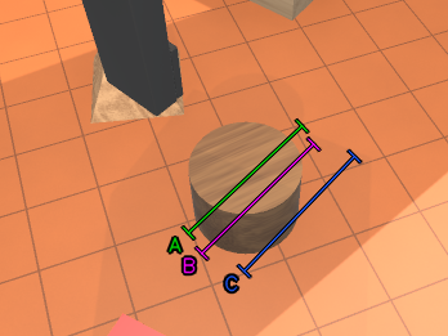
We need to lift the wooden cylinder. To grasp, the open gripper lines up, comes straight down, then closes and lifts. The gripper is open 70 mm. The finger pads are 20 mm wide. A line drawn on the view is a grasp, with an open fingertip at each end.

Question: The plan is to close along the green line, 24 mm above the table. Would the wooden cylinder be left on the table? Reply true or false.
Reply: false
